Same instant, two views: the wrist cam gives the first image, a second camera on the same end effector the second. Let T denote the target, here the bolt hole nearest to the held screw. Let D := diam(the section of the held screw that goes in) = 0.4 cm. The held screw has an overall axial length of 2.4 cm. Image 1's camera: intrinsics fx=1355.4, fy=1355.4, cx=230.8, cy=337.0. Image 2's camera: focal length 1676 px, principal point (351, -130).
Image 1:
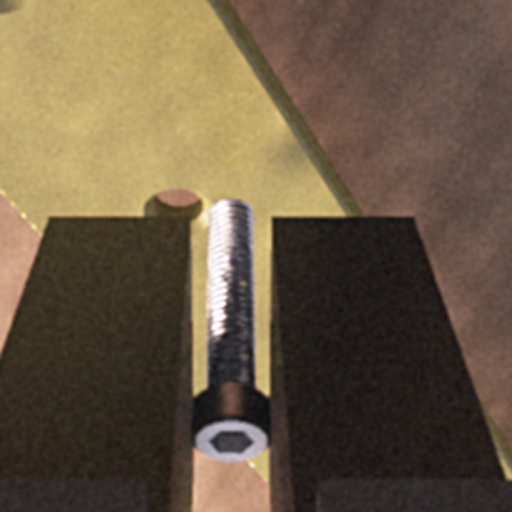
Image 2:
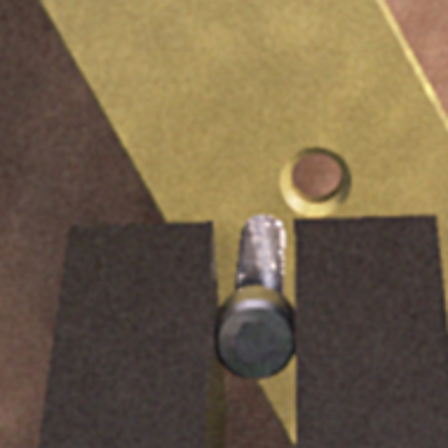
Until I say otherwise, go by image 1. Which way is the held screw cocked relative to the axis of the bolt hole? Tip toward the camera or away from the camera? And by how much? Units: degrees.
0°

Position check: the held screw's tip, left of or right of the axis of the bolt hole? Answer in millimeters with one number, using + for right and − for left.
4.7

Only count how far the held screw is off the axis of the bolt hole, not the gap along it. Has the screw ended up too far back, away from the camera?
No

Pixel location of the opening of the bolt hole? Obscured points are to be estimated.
(178, 213)

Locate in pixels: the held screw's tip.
(231, 212)

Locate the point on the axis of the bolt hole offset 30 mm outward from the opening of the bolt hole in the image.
(168, 498)

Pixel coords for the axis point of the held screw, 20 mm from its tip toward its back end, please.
(231, 400)

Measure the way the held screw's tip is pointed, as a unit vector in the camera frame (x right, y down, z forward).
[0.00, -0.79, 0.62]

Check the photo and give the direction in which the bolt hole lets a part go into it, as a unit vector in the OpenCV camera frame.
[0.00, -0.79, 0.62]

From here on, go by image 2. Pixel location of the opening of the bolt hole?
(316, 181)

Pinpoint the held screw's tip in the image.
(262, 235)

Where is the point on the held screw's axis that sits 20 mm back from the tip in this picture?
(256, 322)

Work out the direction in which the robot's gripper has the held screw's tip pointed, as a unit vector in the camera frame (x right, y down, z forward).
[-0.03, -0.11, 0.99]

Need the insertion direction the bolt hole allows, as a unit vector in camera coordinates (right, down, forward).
[-0.03, -0.11, 0.99]

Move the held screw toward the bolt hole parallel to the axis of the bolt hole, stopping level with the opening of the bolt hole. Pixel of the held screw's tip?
(263, 223)

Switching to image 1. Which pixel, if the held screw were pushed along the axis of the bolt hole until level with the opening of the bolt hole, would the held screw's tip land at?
(231, 184)
